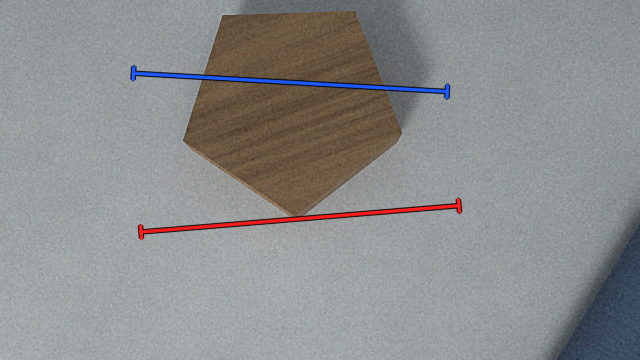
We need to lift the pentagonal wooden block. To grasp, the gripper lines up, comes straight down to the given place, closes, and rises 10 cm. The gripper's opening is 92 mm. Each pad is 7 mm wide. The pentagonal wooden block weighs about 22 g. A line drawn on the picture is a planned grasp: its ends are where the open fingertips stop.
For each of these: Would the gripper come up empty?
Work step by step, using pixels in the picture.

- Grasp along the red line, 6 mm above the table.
Open fingertips: [141, 232] and [458, 205]
Way in: clear.
The fingers overlap it by 9 mm from their tips.
They meet a corner or a slope.
That's too steep for friction to hold.
Answer: Yes
